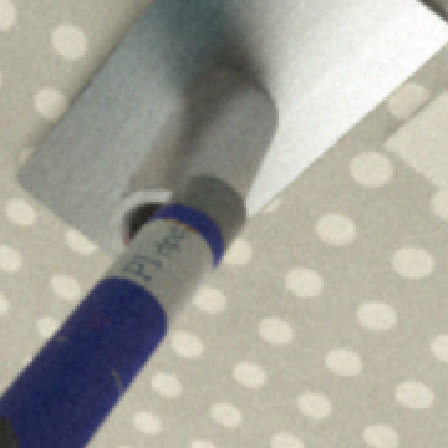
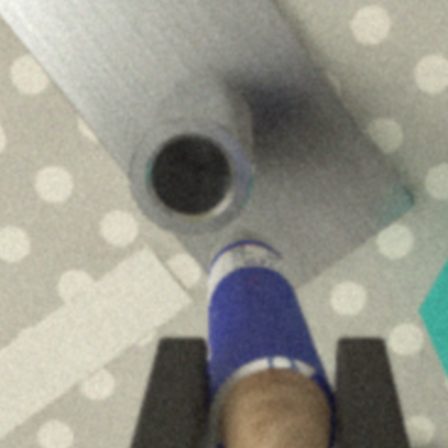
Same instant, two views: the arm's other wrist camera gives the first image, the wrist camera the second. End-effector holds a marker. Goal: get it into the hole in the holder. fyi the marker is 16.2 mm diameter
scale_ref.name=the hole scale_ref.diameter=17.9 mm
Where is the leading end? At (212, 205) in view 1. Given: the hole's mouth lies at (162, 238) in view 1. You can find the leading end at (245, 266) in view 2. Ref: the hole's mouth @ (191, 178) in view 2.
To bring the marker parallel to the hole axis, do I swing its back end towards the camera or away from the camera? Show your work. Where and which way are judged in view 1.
Leading end at (212, 205)
50 mm back along its center line: (98, 351)
If it were straight, that would be at (136, 361)
The difference has a component of 10.1 px away from the camera
At about 3.86 px/mm, that's 10.1 / 3.86 = 2.6 mm
Its back end leans asin(2.6 / 50) = 3° that way, so its leading end points towards the camera
So: towards
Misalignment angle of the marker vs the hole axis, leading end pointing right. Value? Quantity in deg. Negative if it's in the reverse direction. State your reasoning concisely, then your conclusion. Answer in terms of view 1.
Leading end at (212, 205)
50 mm back along its center line: (98, 351)
If it were straight, that would be at (136, 361)
The difference has a component of 38.7 px left
At about 5.75 px/mm, that's 38.7 / 5.75 = 6.7 mm
Its back end leans asin(6.7 / 50) = 8° that way, so its leading end points right
So: 8
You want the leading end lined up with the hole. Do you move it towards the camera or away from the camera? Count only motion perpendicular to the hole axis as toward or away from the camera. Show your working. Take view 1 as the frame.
View 1: leading end at (212, 205), hole at (162, 238)
View 2: leading end at (245, 266), hole at (191, 178)
Let g be the gap along the axis, d the offset away from view 1's camera, and s the offset to the right in view 1
s ≈ 6.4 mm
In view 1 it looks -10.9 mm out along the axis: 0.64 g + 0.77 d - 0.02 s = -10.9
In view 2 it looks 15.9 mm across the axis (right is positive): -0.9 d - 0.43 s = 15.9
Solving: g = 8.1 mm, d = -20.7 mm
So: away
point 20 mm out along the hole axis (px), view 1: (134, 290)
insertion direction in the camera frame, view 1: [0.43, -0.57, 0.70]
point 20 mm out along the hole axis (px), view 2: (185, 203)
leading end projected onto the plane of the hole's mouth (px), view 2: (245, 254)
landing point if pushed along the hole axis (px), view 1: (222, 186)
